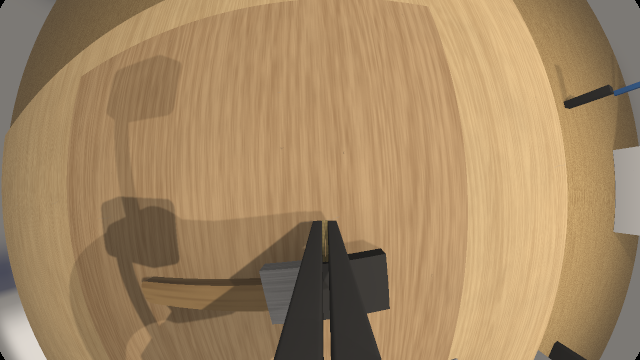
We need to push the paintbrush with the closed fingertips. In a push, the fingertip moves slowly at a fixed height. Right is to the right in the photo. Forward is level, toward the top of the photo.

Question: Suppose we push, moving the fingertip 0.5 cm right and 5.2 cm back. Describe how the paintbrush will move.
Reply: It slides, and turns clockwise by about 25° (seen from above).

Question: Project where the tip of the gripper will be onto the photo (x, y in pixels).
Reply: (331, 306)

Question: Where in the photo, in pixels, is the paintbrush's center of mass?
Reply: (264, 294)
